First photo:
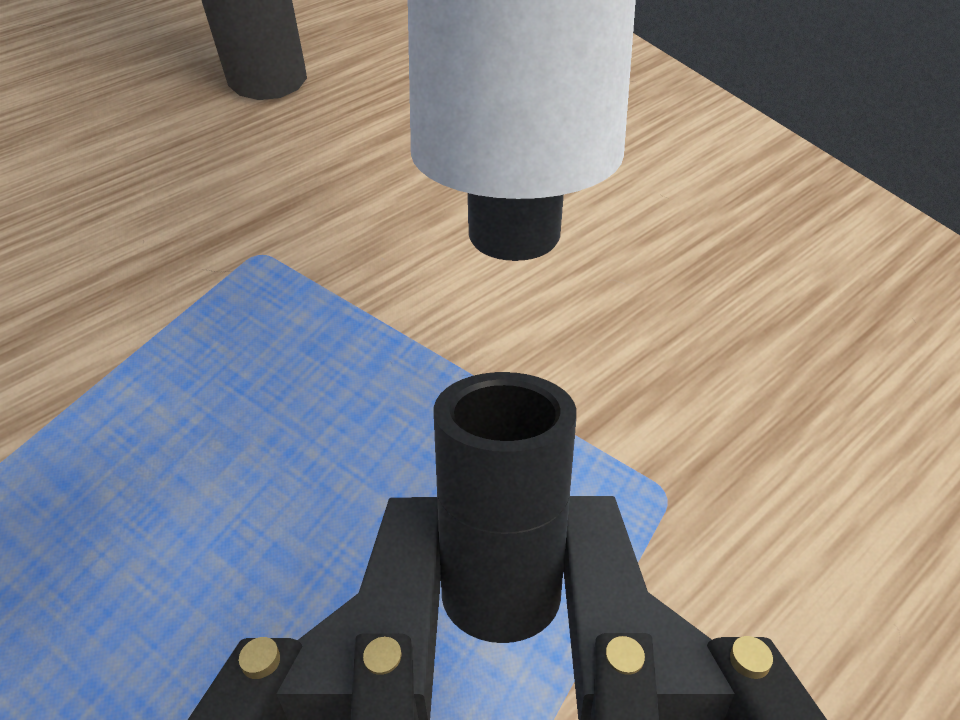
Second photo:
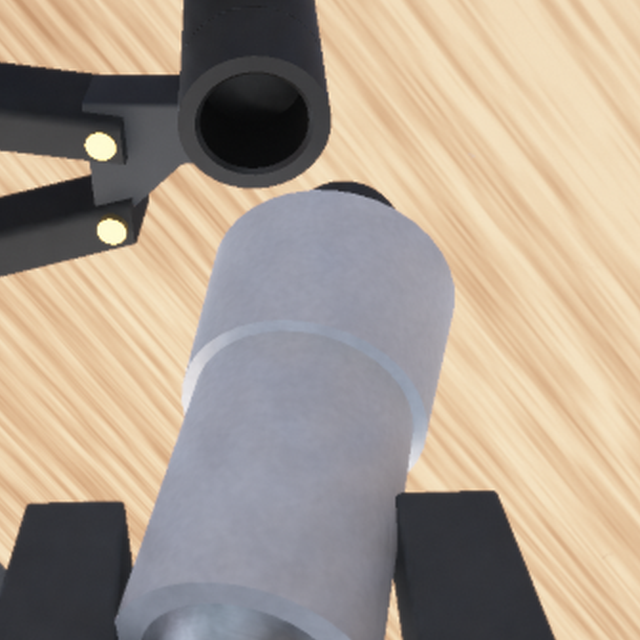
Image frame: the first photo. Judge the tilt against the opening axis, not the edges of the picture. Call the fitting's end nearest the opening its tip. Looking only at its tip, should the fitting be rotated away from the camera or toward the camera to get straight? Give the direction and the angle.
Toward the camera, 13°
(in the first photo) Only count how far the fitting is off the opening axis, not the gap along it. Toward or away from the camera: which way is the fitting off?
Away from the camera
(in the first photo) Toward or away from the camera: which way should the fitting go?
Toward the camera
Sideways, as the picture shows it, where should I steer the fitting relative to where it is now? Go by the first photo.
Further left
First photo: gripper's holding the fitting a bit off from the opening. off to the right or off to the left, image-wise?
to the right
